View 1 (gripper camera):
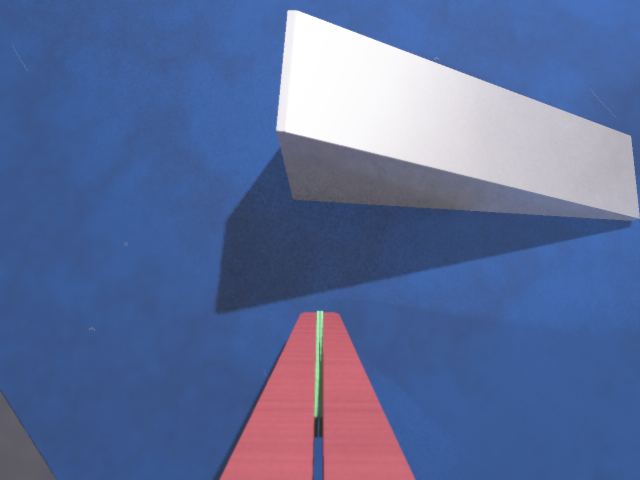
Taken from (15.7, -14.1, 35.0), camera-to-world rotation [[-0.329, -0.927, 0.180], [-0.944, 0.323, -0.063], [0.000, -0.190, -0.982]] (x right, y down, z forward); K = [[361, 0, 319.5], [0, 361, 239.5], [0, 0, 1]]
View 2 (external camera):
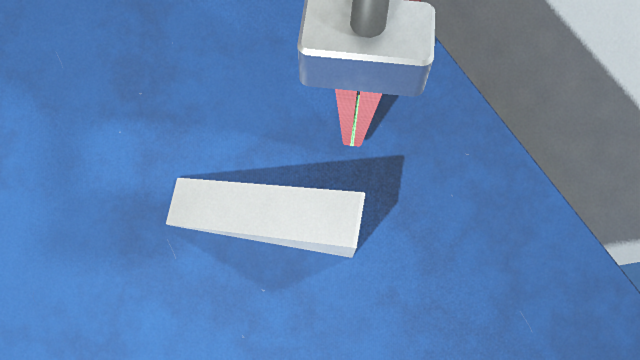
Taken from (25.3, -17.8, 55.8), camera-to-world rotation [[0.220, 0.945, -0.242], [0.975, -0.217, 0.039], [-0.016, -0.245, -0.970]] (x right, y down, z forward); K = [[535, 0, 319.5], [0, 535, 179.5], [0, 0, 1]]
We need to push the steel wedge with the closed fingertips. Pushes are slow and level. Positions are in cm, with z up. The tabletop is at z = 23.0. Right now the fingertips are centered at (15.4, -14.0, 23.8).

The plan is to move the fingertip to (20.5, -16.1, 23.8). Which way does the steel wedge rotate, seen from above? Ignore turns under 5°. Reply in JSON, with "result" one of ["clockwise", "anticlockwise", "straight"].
{"result": "clockwise"}

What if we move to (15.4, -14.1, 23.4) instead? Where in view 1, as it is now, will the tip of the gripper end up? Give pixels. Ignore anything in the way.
(320, 318)

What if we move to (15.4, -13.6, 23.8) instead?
(304, 324)

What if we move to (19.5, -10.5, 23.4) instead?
(177, 236)
